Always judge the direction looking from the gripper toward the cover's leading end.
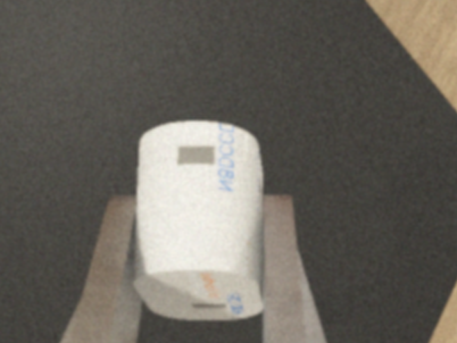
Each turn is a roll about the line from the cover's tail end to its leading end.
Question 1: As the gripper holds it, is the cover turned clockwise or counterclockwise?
Counterclockwise
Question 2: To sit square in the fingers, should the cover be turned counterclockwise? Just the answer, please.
No
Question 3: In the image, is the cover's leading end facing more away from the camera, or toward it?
Away
